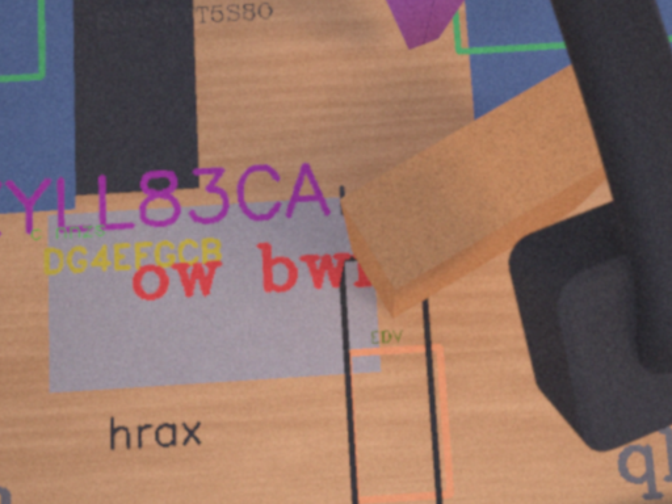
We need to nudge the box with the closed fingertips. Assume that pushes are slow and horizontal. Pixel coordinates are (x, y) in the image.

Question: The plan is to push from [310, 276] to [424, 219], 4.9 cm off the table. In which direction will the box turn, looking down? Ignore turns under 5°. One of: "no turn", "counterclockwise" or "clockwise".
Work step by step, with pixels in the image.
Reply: In the image, it goes mostly right.
The center of mass is at [476, 205]. Projected to the push's height, it's at [483, 189].
The push's line passes through the center of mass.
Pushing right, through the center of mass, slides it with almost no turn.
Answer: no turn
